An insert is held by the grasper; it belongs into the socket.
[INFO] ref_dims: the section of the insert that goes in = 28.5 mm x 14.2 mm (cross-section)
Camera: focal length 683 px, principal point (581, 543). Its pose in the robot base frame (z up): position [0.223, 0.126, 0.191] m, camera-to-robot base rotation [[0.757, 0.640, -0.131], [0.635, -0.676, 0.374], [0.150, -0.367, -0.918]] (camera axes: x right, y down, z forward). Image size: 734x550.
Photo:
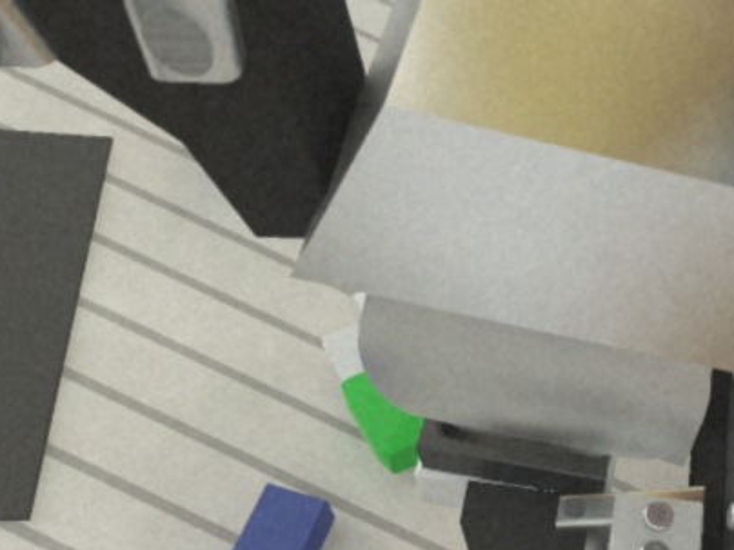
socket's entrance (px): (522, 412)
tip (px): (536, 410)
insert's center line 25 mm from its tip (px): (549, 321)
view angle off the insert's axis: 30.8°
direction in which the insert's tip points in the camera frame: [-0.14, 0.33, 0.93]
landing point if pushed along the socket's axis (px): (536, 442)
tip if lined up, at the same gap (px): (520, 378)
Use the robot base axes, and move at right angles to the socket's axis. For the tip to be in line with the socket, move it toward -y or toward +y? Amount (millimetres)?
3 mm +y
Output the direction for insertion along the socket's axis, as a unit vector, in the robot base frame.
[0.08, 0.06, -0.99]
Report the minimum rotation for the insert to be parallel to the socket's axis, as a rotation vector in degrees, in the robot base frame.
[1, -5, 0]
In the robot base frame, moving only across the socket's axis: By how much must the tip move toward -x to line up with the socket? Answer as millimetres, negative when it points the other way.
7
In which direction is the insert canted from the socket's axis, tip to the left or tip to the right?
left
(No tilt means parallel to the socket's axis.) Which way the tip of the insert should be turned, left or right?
It should be turned to the right.
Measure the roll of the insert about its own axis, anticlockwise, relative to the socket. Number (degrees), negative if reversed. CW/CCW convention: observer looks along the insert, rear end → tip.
1.7
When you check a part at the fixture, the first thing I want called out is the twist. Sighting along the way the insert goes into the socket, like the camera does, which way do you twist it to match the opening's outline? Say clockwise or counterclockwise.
clockwise
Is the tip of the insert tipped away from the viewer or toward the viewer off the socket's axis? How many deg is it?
2.7° away
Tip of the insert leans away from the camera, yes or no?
Yes
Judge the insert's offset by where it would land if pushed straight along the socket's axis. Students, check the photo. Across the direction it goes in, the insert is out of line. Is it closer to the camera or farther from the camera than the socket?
Closer
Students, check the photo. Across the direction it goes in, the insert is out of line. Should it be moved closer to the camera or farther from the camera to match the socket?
Farther
